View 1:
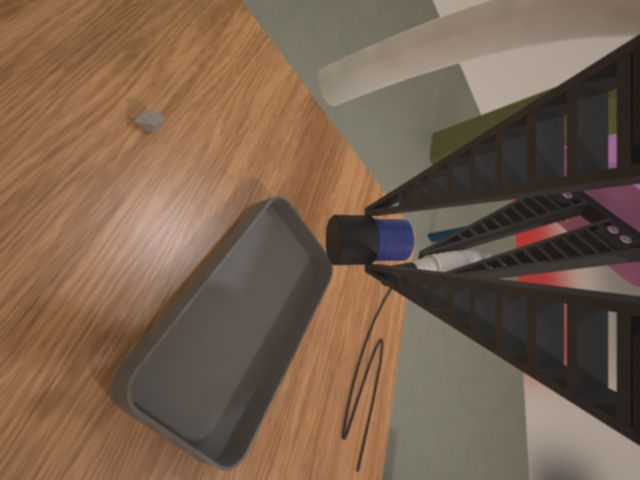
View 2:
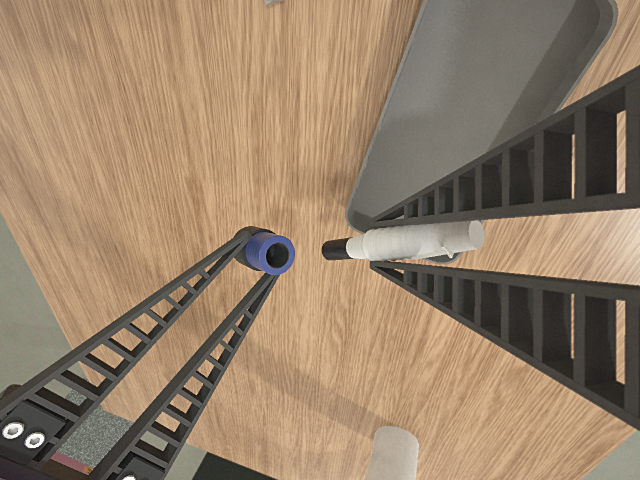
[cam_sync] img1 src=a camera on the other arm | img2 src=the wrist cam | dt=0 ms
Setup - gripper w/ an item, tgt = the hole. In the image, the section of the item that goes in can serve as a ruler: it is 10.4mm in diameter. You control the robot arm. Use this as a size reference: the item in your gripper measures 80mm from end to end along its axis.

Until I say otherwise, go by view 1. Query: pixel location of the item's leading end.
(384, 276)

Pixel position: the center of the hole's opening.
(403, 240)

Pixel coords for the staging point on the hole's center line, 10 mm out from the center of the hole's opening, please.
(422, 240)

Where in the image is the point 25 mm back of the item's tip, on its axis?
(420, 269)

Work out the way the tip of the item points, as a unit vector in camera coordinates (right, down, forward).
[-0.88, 0.10, -0.47]

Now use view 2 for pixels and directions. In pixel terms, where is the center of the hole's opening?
(277, 255)

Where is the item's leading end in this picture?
(329, 250)

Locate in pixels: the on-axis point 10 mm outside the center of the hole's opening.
(287, 259)

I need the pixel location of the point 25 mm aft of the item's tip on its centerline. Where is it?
(363, 246)

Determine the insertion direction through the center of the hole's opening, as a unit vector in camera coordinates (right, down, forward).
[-0.55, -0.12, 0.83]

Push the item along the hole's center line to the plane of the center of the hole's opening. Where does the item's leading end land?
(327, 250)

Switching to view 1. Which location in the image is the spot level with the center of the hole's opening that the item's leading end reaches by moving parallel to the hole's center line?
(382, 276)

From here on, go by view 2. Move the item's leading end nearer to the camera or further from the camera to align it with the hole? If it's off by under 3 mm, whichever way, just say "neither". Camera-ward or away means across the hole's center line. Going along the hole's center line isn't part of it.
Nearer

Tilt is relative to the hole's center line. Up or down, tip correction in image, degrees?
Up 13°

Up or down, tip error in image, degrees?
Down 13°

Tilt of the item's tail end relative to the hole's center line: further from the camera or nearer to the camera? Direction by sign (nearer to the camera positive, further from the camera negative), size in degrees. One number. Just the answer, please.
0
